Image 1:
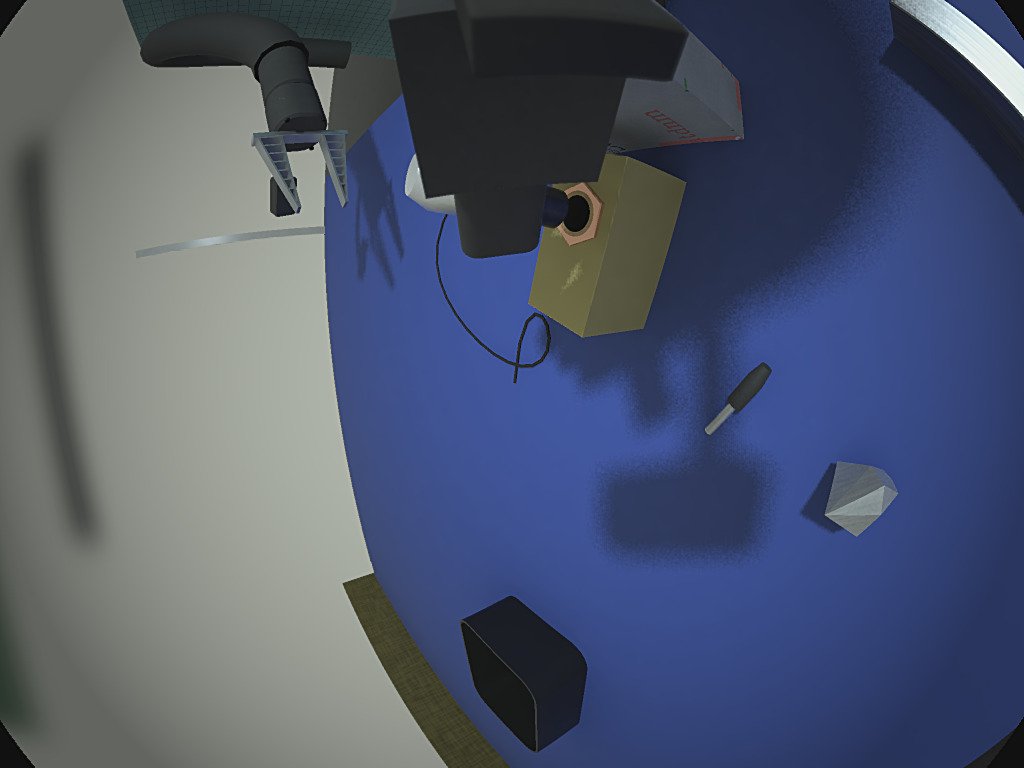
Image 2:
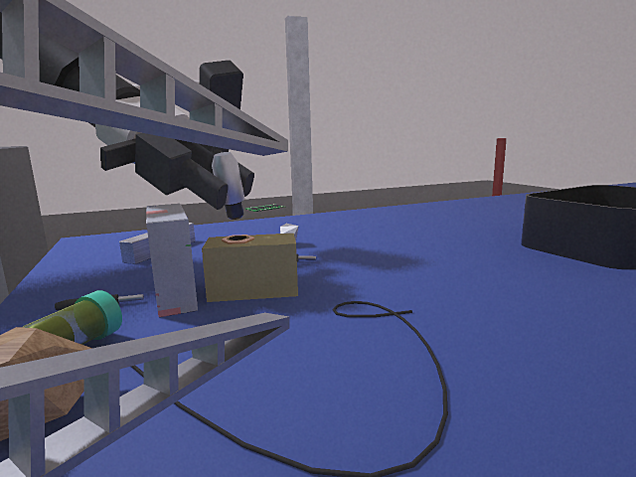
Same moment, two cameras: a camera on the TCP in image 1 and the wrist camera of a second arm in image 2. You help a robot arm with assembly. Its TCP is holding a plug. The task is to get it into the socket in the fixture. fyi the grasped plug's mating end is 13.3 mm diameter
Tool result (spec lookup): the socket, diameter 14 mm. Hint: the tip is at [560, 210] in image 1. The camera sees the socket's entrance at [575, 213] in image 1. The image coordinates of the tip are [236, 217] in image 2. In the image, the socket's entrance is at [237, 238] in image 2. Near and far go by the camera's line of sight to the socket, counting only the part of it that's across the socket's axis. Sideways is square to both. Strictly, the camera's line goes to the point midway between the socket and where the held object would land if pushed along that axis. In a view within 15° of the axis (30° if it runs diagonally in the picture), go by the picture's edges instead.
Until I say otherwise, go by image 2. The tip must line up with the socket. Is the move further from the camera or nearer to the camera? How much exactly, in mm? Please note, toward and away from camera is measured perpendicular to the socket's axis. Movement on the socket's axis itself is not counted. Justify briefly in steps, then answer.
Image 2: tip at [236, 217], socket at [237, 238]
Image 1: tip at [560, 210], socket at [575, 213]
Let g be the gap along the axis, d the offset away from image 2's camera, and s the offset to the right in image 2
s ≈ -0.2 mm
In image 2 it looks 16.1 mm out along the axis: 0.97 g + 0.24 d = 16.1
In image 1 it looks 5.1 mm out along the axis: 0.7 g - 0.71 d = 5.1
Solving: g = 14.8 mm, d = 7.4 mm
Final answer: Nearer, 7.4 mm
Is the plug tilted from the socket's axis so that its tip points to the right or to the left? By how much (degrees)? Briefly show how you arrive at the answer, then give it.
Tip at [236, 217]
30 mm back along its center line: [228, 180]
If it were straight, that would be at [233, 178]
The difference has a component of 5.1 px to the left
At about 1.35 px/mm, that's 5.1 / 1.35 = 3.8 mm
Its rear end leans asin(3.8 / 30) = 7° that way, so its tip points to the right
Final answer: Right, 7 deg
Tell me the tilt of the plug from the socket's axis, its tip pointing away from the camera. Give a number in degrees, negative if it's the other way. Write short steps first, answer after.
If it were straight, the plug would be seen about 79° from end-on
It's seen about 71° from end-on
Its rear end leans 79 - 71 = 8° nearer to the camera, so its tip points further from the camera
Final answer: 8
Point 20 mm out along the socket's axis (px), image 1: [533, 207]
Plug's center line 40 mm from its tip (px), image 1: [445, 180]
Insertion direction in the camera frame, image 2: [0.02, 0.97, 0.25]
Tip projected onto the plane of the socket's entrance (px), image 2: [237, 235]
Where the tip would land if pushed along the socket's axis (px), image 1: [590, 215]
